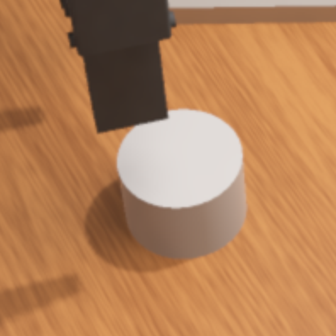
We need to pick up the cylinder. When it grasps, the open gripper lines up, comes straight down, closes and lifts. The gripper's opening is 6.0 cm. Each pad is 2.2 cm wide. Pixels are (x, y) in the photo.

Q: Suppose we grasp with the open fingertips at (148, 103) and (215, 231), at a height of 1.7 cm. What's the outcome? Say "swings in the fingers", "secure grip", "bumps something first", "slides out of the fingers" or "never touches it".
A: secure grip
